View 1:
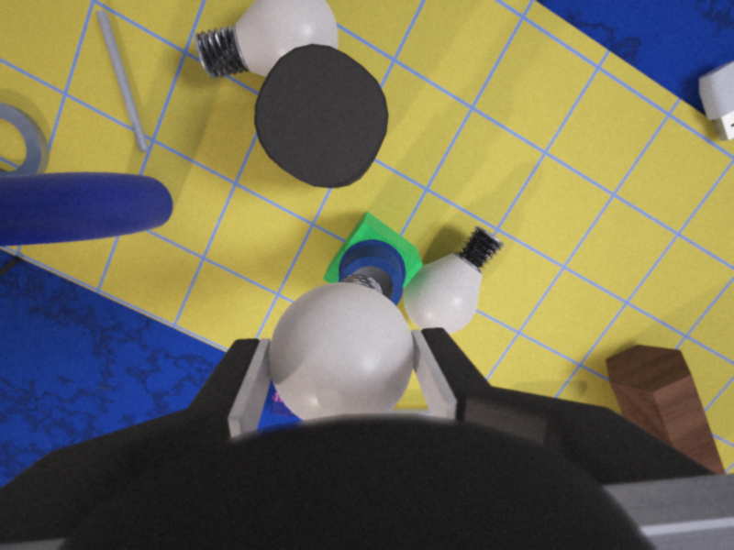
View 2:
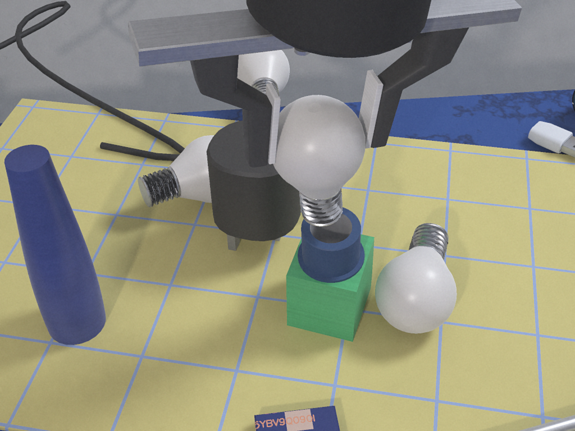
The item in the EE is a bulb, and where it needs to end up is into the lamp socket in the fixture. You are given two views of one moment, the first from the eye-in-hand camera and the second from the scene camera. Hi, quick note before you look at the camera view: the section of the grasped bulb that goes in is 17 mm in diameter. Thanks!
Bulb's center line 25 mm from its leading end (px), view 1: [349, 328]
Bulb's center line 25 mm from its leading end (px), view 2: [318, 168]
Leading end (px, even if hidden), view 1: [359, 295]
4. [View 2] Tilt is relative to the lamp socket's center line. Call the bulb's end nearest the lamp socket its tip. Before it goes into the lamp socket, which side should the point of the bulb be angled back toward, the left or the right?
It should be angled back toward the left.
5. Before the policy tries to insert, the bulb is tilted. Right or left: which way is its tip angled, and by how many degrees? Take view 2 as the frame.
Right, 2.1 degrees
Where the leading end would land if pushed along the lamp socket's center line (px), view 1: [360, 285]
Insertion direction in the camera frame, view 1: [0.05, -0.33, 0.94]
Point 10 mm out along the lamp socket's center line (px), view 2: [330, 210]
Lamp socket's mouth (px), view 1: [370, 288]
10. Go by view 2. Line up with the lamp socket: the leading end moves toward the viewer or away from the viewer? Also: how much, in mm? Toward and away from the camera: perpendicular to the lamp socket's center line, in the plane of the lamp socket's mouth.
Away, 0.2 mm
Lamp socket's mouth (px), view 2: [330, 226]
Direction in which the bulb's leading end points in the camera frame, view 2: [0.08, 0.65, 0.76]
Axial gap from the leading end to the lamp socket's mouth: 9.8 mm
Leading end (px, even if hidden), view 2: [321, 211]
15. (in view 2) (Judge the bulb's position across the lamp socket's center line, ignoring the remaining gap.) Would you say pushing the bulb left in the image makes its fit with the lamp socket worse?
Yes
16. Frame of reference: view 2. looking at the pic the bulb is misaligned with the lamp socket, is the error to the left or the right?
to the left
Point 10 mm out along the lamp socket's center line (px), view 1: [369, 298]
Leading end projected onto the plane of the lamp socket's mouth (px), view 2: [322, 227]
